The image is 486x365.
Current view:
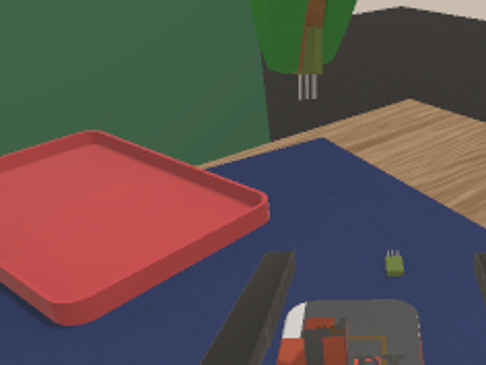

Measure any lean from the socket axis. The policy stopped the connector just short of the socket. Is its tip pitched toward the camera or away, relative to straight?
Its tip is pitched toward the camera.
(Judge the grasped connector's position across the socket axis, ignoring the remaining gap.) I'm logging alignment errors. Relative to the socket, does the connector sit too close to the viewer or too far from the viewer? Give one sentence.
It sits too close to the viewer.
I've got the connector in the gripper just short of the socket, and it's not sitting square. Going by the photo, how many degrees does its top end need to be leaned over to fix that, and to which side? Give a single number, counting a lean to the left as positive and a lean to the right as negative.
4°
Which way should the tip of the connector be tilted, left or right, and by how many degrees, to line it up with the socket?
Right, 4 degrees
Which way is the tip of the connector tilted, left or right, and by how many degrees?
Left, 4 degrees
